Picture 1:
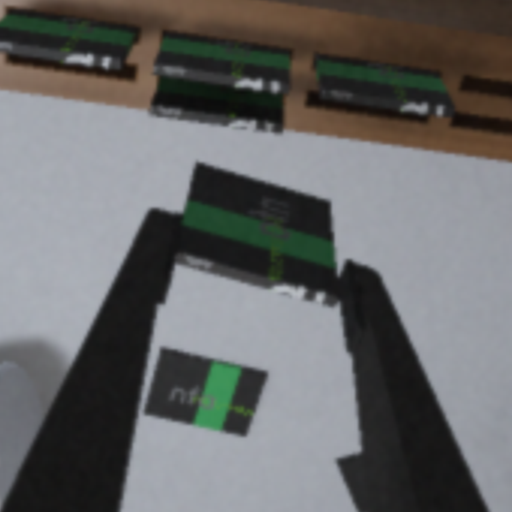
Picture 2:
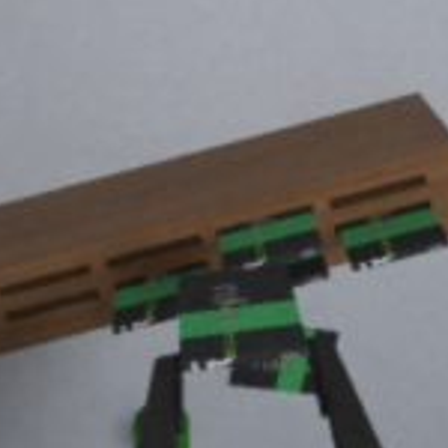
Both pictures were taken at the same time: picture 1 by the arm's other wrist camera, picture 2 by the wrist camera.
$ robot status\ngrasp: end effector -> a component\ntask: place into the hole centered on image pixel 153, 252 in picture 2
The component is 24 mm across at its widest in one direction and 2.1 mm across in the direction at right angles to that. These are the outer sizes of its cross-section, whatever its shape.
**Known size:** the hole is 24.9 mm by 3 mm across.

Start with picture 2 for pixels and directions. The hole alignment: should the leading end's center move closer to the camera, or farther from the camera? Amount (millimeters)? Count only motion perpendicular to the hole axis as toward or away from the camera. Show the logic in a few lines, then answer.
Picture 2: leading end at (231, 273), hole at (153, 252)
Picture 1: leading end at (262, 185), hole at (369, 107)
Let g be the gap along the axis, d the offset away from picture 2's camera, and s the offset to the right in picture 2
s ≈ 18.2 mm
In picture 2 it looks 4.0 mm out along the axis: 0.49 g + 0.87 d - 0.07 s = 4.0
In picture 1 it looks 7.4 mm out along the axis: 0.34 g - 0.72 d - 0.61 s = 7.4
Solving: g = 30.7 mm, d = -11.2 mm
Final answer: Farther, 11.2 mm
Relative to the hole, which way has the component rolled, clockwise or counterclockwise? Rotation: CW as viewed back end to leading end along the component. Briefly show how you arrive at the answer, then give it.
Across its leading end, its midline runs from (177, 280) to (285, 266)
Matched to the hole, that would run from (179, 287) to (284, 258)
So it's rolled about 9° clockwise
Final answer: Clockwise
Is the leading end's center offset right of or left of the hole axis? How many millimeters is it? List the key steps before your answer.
Leading end at (231, 273), hole at (153, 252)
Gap along the axis ≈ 30.7 mm
Pushed straight in, it lands at (224, 210)
Its miss has a component of 71.8 px right
Scale that way ≈ 3.95 px/mm
Offset = 71.8 / 3.95 = 18.2 mm
Final answer: Right, 18.2 mm
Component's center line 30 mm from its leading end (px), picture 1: (256, 273)
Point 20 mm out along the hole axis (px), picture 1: (379, 144)
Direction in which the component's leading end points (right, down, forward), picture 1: [0.02, -0.50, 0.87]
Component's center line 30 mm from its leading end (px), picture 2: (244, 353)
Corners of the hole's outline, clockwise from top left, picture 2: (105, 260), (199, 235), (202, 245), (108, 270)
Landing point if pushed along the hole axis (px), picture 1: (263, 123)
